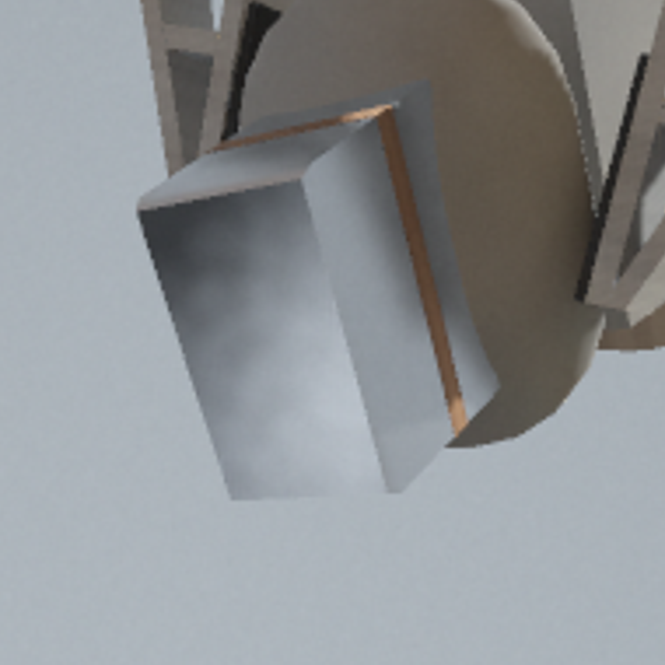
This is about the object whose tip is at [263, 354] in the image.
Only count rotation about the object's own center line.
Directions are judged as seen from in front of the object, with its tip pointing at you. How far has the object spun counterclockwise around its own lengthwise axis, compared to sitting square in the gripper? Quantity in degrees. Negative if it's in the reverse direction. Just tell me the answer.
19.3
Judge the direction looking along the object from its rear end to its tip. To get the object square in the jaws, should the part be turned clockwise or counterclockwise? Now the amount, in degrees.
Counterclockwise, 19.3°
